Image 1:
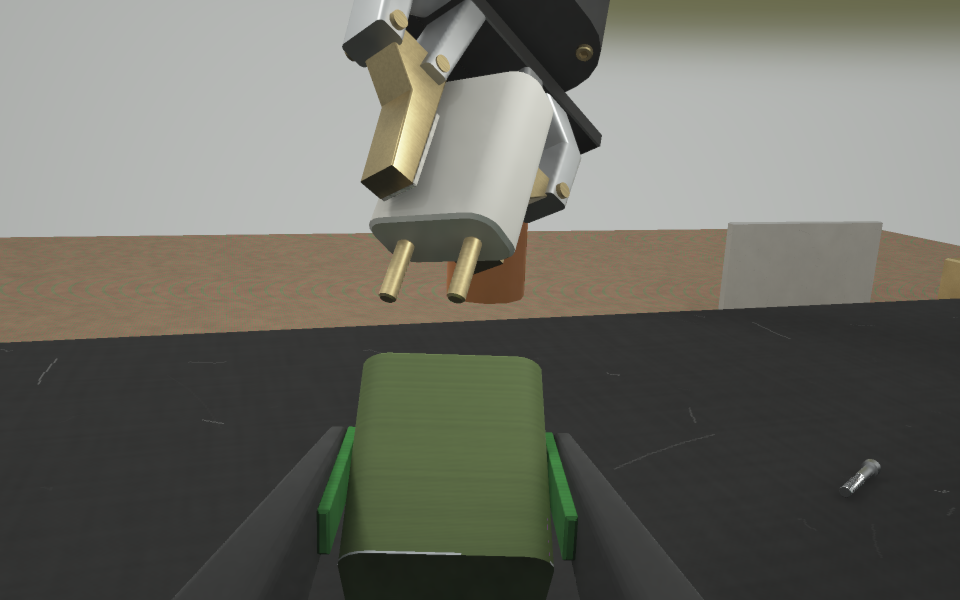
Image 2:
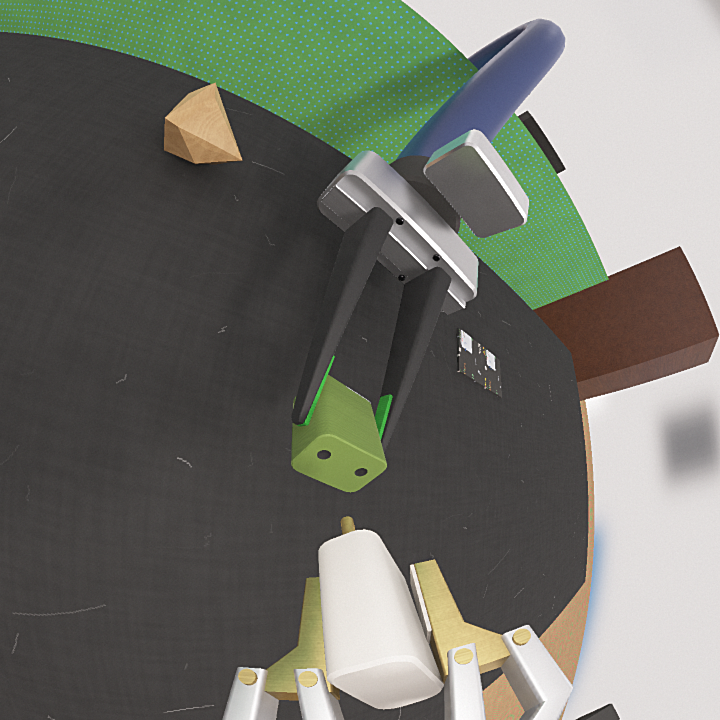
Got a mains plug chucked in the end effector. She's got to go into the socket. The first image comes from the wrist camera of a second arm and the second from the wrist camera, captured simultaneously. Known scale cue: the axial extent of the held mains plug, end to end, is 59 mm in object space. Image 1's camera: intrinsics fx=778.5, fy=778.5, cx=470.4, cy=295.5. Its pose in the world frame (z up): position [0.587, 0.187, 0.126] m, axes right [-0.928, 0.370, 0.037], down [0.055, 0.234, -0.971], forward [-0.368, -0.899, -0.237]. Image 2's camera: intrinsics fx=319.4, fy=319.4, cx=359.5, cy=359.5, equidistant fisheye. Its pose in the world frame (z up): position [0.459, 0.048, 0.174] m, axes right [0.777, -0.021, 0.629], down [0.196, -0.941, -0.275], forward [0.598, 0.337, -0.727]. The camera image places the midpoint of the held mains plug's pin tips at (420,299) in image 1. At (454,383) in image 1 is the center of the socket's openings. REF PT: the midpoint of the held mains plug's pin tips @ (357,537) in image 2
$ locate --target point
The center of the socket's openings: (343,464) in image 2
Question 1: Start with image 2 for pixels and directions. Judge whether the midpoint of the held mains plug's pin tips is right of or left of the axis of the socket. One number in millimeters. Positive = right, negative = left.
+1.4

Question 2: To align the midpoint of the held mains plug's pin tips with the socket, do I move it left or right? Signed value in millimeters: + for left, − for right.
+1.4

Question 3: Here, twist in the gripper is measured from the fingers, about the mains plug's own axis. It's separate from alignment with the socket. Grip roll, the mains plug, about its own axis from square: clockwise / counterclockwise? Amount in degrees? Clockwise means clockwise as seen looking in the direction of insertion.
Counterclockwise, 16 deg

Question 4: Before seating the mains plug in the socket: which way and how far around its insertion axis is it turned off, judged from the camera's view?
clockwise 27°

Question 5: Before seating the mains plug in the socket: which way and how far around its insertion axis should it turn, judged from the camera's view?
counterclockwise 27°

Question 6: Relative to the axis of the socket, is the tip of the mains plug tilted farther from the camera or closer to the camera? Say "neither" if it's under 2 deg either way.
Farther

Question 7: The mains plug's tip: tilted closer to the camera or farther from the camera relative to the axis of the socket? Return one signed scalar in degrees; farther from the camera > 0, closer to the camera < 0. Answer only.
+21

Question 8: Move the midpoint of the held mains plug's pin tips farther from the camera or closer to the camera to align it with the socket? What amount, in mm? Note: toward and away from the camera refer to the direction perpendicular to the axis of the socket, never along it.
Closer, 10.3 mm

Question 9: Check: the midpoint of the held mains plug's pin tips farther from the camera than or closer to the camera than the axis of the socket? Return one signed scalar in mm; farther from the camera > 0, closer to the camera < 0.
+10.3

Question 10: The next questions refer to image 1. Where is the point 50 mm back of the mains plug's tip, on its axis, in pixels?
(476,130)

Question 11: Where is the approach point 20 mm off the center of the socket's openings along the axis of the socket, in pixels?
(456,308)

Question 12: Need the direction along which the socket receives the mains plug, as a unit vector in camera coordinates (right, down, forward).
[-0.01, 0.74, -0.67]

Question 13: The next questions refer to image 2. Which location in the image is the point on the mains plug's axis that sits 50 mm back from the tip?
(385,658)

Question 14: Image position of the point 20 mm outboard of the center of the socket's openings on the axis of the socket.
(349,506)

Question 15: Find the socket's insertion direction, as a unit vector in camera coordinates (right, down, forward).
[-0.14, -0.52, 0.85]

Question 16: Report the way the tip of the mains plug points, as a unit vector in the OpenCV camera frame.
[-0.14, -0.17, 0.98]

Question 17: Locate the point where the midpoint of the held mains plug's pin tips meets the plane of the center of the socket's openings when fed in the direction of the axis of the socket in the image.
(348,479)

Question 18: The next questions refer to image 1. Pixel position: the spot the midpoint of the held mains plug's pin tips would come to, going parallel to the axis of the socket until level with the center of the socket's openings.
(412,400)

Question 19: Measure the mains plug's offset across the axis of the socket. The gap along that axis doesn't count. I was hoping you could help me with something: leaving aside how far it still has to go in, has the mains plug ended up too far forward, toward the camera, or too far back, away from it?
back

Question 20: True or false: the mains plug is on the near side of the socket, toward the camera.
False
